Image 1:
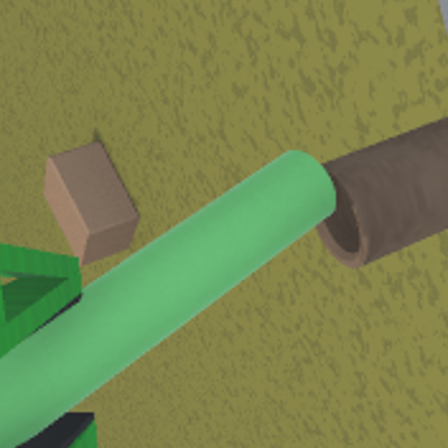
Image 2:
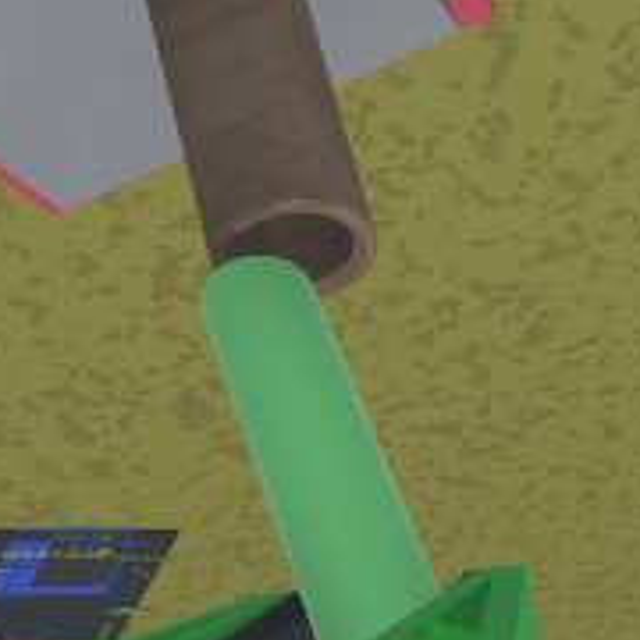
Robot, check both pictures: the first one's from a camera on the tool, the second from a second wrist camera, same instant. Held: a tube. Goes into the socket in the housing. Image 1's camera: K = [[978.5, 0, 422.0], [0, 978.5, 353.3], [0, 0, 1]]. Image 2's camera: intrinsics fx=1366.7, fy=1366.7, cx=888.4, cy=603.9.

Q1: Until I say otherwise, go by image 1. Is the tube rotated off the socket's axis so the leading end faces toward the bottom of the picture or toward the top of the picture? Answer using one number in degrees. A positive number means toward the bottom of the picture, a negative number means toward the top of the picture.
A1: -12
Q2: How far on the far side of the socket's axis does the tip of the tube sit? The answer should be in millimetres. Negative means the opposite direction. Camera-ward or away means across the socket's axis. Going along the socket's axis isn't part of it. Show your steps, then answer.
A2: Image 1: leading end at [308, 183], socket at [334, 218]
Image 2: leading end at [258, 299], socket at [297, 256]
Let g be the gap along the axis, d the offset away from image 1's camera, and s the offset downward in image 1
s ≈ -6.0 mm
In image 1 it looks 1.6 mm out along the axis: 0.9 g + 0.43 d + 0.01 s = 1.6
In image 2 it looks -4.7 mm across the axis (right is positive): 0.55 d + 0.83 s = -4.7
Solving: g = 1.6 mm, d = 0.5 mm
Final answer: 0.5
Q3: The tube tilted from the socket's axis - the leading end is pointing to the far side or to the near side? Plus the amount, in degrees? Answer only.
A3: Far side, 10 degrees
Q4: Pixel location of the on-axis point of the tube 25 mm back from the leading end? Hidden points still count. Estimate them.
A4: [178, 275]
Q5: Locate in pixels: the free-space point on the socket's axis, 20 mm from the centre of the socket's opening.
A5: [211, 268]
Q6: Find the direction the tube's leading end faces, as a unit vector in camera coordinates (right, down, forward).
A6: [0.61, -0.57, 0.55]
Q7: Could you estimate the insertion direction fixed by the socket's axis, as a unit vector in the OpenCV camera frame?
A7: [0.80, -0.40, 0.45]
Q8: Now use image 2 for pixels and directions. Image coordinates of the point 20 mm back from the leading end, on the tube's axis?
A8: [308, 430]
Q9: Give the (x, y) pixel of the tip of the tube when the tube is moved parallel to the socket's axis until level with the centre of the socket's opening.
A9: [255, 286]
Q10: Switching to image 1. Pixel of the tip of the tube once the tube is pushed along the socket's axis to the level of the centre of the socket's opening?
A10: [317, 180]
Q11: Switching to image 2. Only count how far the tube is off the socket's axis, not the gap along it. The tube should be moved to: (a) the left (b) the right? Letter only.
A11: b
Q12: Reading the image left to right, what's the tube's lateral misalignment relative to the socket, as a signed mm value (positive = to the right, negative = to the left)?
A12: -4.6 mm
